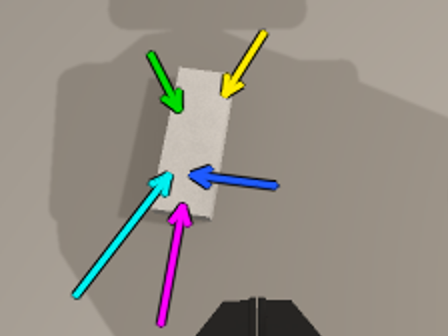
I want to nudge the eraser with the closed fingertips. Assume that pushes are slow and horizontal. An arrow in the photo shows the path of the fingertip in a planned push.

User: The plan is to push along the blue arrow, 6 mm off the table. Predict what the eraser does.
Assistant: It slides, and turns clockwise by about 25° (seen from above).
